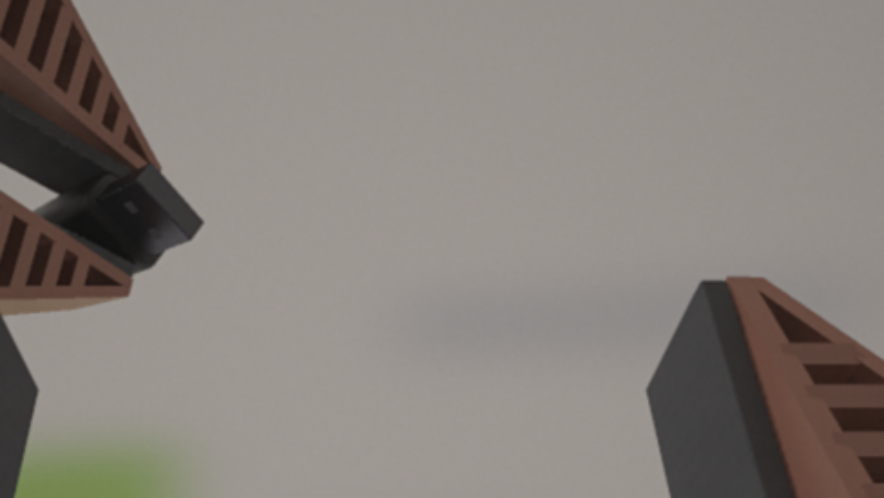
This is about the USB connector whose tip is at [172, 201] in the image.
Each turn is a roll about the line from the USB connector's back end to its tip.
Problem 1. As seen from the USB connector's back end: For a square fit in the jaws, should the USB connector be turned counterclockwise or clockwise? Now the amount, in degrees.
clockwise, 22°
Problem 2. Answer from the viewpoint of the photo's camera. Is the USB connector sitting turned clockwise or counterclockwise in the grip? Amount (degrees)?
clockwise, 22°
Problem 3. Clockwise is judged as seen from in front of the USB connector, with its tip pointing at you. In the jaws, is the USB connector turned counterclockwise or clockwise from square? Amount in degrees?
clockwise, 22°
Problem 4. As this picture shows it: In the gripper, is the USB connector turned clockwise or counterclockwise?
clockwise
